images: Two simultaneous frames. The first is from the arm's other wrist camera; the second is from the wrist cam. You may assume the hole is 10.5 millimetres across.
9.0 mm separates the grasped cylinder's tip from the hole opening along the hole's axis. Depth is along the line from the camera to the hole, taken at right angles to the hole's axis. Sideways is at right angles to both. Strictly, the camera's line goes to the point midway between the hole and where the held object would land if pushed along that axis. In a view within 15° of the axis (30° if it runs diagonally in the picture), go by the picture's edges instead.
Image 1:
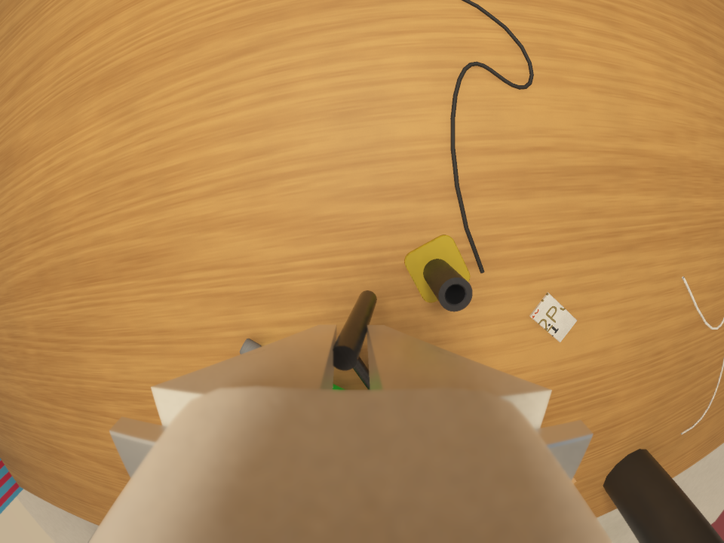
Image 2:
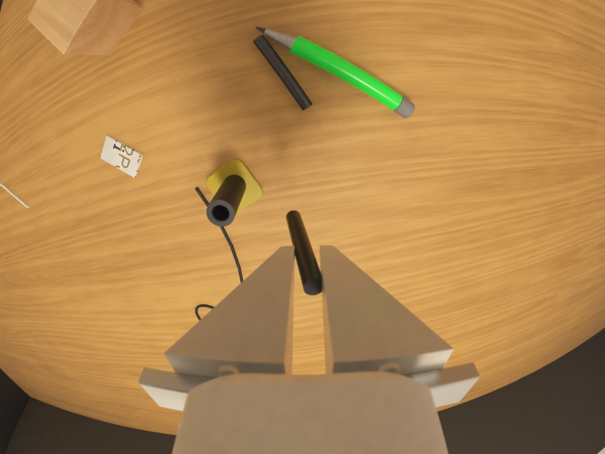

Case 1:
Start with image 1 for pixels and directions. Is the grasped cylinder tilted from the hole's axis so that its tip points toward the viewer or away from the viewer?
away
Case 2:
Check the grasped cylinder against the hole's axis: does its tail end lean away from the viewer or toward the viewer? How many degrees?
toward, 3.6 deg
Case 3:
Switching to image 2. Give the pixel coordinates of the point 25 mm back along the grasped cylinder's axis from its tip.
(300, 240)
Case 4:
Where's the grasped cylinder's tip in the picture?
(293, 217)
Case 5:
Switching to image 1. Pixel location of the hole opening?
(455, 294)
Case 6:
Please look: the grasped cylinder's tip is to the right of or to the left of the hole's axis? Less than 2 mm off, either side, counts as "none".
left
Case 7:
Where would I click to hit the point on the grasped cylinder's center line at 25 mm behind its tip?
(360, 317)
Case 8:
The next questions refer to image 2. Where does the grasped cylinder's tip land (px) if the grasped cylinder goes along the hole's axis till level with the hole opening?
(293, 210)
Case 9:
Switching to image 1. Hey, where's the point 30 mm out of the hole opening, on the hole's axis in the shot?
(473, 315)
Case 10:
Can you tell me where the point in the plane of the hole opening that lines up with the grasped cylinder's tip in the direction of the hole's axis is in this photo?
(367, 293)
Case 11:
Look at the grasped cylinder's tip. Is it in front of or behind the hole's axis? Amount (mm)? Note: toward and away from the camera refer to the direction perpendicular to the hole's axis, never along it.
in front, 19.5 mm
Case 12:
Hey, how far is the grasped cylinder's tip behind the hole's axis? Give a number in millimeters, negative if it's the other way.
-19.5
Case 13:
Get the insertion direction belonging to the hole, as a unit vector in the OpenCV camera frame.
[0.02, -0.24, 0.97]
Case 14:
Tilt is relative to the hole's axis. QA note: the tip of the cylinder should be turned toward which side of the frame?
Left
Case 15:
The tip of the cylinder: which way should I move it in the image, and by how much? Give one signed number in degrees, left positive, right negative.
6.2°
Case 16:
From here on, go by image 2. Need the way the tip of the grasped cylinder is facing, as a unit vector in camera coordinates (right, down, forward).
[-0.16, -0.49, 0.86]
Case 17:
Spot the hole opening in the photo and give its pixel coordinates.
(220, 213)
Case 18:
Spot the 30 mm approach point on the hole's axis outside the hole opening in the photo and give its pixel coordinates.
(208, 239)
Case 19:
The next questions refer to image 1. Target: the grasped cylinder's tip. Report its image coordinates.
(367, 299)
